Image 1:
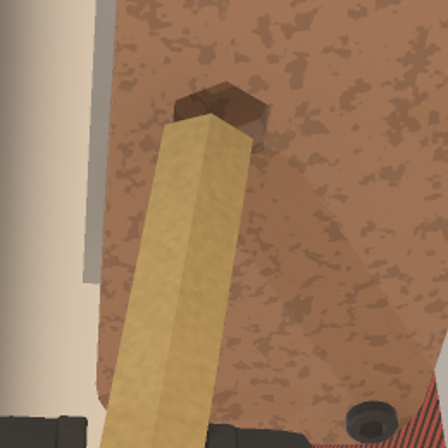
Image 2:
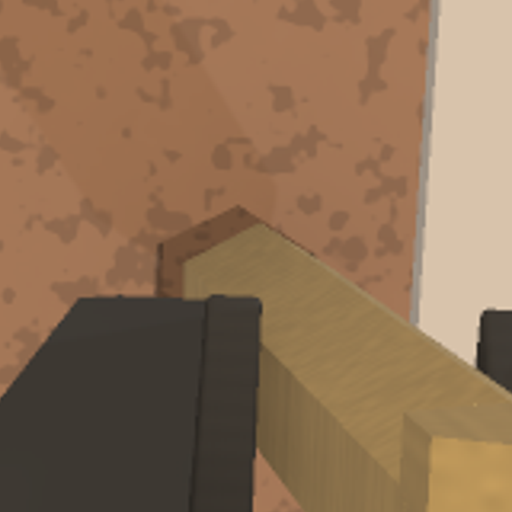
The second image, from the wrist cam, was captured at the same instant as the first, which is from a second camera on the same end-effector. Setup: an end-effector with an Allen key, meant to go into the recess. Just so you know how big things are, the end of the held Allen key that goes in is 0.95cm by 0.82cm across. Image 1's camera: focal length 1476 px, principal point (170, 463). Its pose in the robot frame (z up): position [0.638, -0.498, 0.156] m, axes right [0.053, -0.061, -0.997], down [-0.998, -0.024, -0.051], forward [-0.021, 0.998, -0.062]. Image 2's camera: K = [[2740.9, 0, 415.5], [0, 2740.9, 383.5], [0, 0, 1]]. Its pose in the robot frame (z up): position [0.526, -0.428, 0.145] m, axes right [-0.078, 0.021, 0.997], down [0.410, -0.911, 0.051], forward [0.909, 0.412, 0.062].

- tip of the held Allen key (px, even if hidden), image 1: (207, 145)
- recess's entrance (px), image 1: (220, 125)
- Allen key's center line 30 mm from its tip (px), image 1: (160, 408)
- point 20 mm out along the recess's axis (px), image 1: (224, 275)
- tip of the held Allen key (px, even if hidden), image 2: (254, 305)
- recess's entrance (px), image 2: (233, 294)
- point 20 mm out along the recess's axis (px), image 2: (226, 383)
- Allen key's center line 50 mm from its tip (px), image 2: (420, 464)
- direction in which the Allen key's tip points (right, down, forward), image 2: [-0.18, -0.15, 0.97]
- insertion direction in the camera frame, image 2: [-0.05, -0.26, 0.97]
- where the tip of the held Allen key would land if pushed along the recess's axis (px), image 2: (255, 294)
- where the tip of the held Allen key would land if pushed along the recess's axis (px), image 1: (206, 125)
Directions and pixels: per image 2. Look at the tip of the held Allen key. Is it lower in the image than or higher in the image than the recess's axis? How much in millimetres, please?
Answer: 0.0 mm
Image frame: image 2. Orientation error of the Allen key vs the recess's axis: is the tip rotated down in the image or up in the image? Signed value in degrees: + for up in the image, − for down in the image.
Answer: -6
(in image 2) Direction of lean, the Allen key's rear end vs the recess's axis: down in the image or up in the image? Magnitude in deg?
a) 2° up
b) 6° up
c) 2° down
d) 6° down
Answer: b
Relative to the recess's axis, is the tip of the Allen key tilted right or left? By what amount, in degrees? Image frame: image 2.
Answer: left, 8°
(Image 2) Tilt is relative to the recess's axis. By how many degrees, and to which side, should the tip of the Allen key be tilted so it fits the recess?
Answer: 8° to the right
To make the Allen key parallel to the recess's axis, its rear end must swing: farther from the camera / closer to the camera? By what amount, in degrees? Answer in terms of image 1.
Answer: closer, 6°
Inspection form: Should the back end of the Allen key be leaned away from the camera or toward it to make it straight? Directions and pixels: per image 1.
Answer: The back end should be leaned 6° toward the camera.
